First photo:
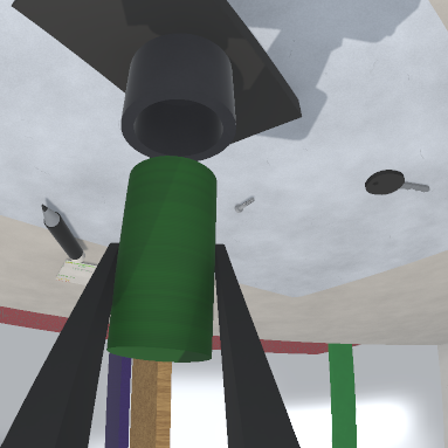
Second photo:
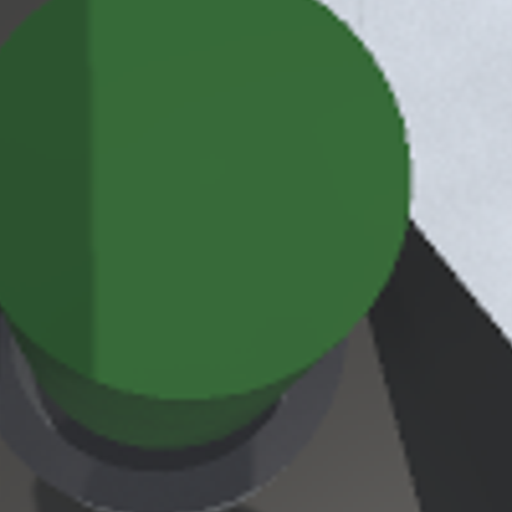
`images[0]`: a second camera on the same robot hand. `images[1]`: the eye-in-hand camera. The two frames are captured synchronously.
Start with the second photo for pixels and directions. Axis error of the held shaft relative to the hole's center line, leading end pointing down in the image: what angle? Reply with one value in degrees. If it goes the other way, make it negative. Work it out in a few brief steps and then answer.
Leading end at (163, 297)
50 mm back along its center line: (184, 182)
If it were straight, that would be at (153, 177)
The difference has a component of 5.7 px down in the image
At about 15.7 px/mm, that's 5.7 / 15.7 = 0.4 mm
Its back end leans asin(0.4 / 50) = 0° that way
Answer: 0

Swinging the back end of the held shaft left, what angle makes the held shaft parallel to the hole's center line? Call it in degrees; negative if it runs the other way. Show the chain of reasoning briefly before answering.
Leading end at (163, 297)
50 mm back along its center line: (184, 182)
If it were straight, that would be at (153, 177)
The difference has a component of 30.6 px right
At about 16.1 px/mm, that's 30.6 / 16.1 = 1.9 mm
Its back end leans asin(1.9 / 50) = 2° that way, so its leading end points left
Answer: 2
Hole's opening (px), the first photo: (178, 130)
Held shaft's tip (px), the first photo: (172, 182)
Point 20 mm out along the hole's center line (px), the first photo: (176, 178)
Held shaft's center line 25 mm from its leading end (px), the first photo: (166, 256)
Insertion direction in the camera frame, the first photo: [0.01, -0.91, 0.42]
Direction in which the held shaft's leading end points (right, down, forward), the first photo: [0.05, -0.90, 0.43]
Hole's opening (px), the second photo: (156, 324)
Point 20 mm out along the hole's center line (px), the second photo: (152, 295)
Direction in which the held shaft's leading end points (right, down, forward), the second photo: [-0.05, 0.12, 0.99]
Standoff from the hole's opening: 21.8 mm
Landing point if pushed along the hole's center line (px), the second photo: (166, 329)
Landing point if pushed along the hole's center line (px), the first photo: (175, 128)

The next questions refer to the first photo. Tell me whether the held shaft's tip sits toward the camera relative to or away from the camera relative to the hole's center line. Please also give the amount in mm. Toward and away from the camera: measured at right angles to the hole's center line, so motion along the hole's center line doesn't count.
0.5 mm toward

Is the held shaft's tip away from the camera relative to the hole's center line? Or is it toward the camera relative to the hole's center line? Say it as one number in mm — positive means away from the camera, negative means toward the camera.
-0.5

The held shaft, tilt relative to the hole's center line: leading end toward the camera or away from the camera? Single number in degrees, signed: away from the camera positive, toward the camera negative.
1
